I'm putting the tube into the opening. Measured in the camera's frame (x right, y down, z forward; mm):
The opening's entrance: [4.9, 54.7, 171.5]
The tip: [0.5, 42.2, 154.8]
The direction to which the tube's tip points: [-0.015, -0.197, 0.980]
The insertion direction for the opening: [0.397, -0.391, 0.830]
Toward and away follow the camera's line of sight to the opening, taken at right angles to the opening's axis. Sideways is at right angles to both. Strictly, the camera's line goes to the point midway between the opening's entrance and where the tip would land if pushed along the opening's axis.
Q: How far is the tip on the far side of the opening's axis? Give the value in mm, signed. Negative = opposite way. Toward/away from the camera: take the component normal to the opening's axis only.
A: -17
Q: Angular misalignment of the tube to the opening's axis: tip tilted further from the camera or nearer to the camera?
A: Further
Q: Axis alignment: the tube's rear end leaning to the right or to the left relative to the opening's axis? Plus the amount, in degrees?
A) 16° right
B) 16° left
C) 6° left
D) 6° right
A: A
